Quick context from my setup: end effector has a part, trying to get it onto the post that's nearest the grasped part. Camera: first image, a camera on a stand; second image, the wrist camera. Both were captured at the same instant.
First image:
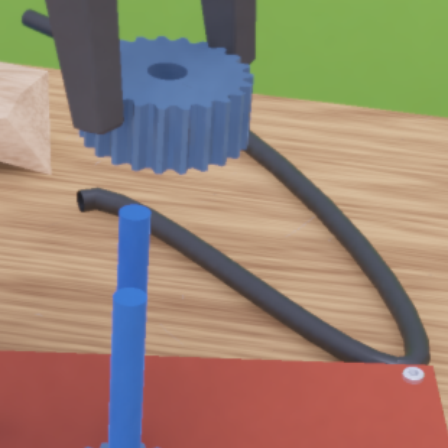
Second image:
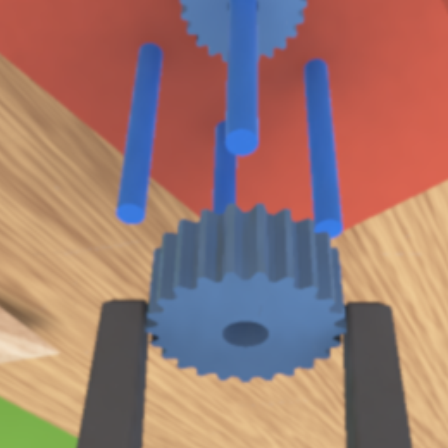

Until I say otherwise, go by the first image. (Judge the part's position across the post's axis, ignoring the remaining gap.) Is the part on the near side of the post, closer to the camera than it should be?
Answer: Yes
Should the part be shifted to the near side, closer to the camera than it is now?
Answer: No
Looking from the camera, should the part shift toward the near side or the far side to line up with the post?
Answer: Far side
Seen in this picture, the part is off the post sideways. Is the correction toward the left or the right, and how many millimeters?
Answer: Toward the left, 4.6 mm
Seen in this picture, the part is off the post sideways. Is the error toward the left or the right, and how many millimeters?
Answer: Toward the right, 4.6 mm
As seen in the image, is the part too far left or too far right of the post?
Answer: Too far right
